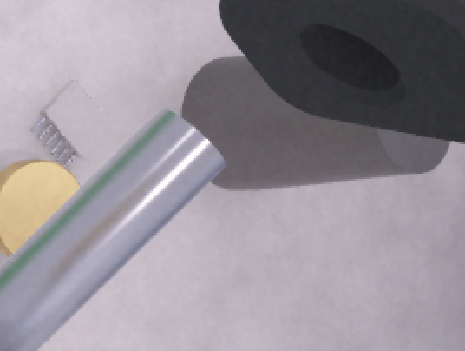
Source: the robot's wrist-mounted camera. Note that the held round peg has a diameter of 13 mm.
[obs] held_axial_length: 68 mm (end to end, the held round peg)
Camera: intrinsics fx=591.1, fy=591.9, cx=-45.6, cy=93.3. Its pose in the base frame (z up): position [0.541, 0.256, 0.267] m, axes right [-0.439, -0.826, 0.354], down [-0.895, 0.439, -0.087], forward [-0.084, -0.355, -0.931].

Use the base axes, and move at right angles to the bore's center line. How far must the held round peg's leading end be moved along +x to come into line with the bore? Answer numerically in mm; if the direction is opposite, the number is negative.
-1.9
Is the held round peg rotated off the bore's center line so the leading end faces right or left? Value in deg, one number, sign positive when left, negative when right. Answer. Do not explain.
-4
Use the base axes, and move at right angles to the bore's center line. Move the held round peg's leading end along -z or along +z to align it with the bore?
+z
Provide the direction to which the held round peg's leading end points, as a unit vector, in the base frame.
[0.32, -0.89, 0.32]
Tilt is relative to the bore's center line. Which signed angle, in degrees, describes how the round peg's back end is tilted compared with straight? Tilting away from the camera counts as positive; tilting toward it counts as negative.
+5°
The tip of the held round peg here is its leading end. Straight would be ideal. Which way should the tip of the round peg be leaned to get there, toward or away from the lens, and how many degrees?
Away from the lens, 5°
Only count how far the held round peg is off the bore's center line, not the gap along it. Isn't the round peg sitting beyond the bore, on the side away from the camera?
Yes
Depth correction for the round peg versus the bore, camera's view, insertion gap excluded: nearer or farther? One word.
nearer
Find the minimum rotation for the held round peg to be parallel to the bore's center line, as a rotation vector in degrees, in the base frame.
[6, 2, 1]
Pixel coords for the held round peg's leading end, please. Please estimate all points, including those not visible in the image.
(191, 137)
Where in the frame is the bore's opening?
(340, 65)
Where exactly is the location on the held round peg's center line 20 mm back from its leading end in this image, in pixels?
(100, 226)
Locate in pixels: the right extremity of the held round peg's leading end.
(225, 166)
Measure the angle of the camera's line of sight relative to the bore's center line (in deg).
61
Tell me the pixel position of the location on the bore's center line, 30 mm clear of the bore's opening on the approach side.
(198, 229)
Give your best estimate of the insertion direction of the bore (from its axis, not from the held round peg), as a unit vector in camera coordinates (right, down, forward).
[0.68, -0.72, 0.10]
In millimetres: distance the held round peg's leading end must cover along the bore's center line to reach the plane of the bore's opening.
17.1 mm
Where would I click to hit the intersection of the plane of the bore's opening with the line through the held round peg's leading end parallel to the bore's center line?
(261, 59)
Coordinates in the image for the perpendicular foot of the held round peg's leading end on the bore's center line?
(260, 157)
